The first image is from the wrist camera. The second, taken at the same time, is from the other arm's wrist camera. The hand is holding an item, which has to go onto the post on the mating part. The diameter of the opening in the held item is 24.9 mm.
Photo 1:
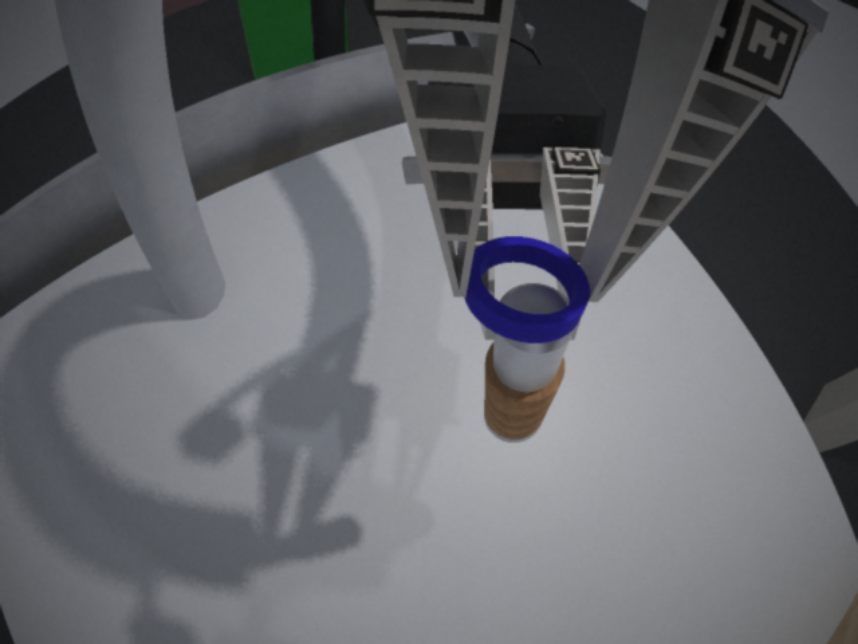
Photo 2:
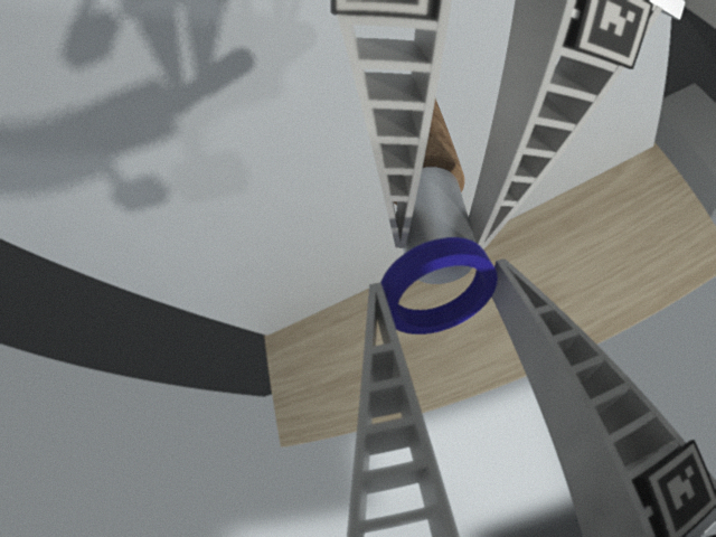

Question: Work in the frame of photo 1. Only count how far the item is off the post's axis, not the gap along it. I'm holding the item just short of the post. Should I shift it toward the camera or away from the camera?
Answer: I should shift it toward the camera.

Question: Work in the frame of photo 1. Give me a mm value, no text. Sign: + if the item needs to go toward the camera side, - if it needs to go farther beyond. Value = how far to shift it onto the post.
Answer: 1.4

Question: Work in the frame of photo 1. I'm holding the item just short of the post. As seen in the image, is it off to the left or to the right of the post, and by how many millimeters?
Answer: To the left, 4.1 mm

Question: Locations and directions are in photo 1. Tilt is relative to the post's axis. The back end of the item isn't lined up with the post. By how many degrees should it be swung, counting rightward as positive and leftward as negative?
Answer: -6°

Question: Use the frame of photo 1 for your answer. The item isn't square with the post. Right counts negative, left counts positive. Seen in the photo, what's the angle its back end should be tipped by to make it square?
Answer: 6°

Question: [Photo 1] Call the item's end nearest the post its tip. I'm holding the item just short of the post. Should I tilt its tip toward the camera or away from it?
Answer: Away from the camera.

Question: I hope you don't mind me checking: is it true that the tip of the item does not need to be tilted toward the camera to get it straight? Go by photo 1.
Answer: Yes
